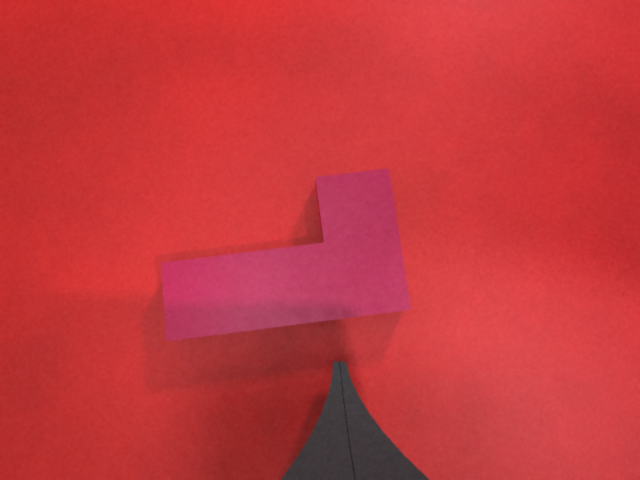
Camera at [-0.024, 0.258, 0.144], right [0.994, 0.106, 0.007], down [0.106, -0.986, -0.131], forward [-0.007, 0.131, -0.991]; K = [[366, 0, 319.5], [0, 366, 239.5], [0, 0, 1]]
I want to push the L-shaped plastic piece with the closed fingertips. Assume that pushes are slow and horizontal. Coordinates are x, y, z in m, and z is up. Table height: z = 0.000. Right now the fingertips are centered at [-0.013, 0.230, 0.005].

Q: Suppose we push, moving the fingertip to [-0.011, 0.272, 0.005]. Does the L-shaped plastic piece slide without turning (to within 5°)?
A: No.
